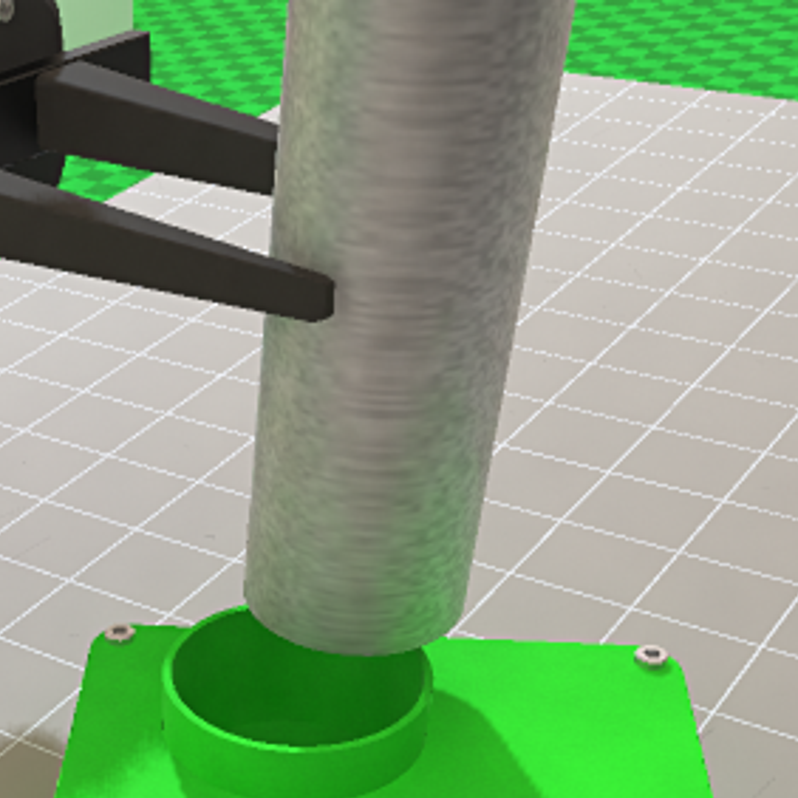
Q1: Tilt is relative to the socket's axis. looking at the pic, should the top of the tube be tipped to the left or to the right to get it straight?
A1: left
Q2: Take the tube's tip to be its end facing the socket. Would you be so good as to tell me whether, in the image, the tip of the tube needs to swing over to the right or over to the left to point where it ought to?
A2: It needs to swing 2° over to the right.
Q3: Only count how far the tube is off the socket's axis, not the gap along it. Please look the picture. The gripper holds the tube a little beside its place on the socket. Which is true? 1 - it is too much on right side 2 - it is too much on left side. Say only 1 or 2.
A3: 1
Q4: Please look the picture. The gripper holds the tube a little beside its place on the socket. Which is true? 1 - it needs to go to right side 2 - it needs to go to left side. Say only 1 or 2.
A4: 2
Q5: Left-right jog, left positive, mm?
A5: 8.7 mm
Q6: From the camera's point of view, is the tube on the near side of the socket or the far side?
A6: The far side.
